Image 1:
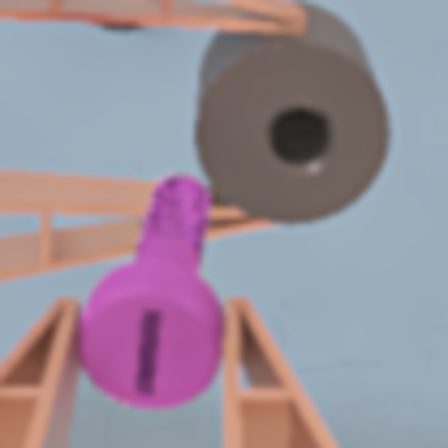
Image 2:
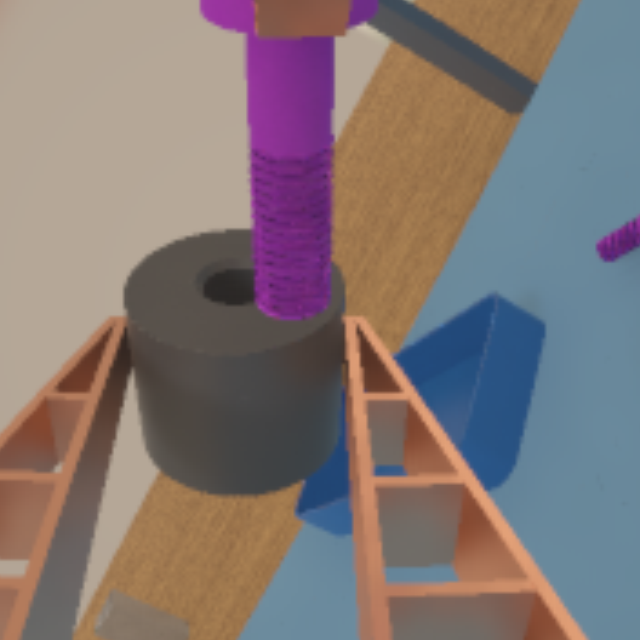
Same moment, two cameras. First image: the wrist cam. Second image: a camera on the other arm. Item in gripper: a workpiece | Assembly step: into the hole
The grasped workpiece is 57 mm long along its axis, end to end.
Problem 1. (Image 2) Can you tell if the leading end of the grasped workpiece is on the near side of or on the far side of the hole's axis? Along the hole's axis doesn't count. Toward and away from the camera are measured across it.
Near side
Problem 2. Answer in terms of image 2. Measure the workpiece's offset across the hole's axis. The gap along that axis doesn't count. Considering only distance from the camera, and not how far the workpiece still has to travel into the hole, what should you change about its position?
Move it farther from the camera
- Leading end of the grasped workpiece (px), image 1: (181, 199)
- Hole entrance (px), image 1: (300, 140)
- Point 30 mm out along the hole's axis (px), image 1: (310, 202)
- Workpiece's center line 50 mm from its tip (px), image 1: (152, 331)
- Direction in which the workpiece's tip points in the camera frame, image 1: [0.04, -0.47, 0.88]
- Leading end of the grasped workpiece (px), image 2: (293, 298)
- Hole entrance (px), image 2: (237, 280)
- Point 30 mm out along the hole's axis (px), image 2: (231, 130)
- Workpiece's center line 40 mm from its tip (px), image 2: (289, 56)
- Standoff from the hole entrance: 12.0 mm
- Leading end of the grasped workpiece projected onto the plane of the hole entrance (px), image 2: (293, 359)
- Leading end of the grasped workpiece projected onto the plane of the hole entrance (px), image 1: (183, 175)
